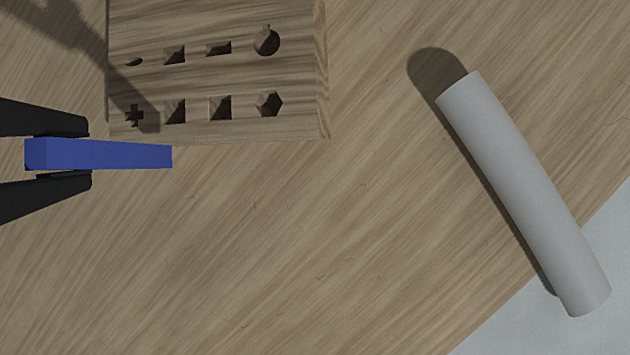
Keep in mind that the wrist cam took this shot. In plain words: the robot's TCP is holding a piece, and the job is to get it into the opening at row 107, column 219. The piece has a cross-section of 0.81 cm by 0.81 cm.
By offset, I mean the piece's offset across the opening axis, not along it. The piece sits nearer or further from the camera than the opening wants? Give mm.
Further, 12.3 mm.

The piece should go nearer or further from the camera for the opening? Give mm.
Nearer, 12.3 mm.

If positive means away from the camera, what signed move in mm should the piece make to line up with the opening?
-12.3 mm

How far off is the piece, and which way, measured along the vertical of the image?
19.9 mm toward the bottom

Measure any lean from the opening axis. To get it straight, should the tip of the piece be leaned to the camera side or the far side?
Lean it 2° to the camera side.

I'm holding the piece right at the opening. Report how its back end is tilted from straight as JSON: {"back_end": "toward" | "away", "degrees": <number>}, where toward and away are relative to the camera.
{"back_end": "toward", "degrees": 2}

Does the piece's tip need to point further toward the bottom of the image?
No

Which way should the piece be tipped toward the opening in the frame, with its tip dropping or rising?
rising
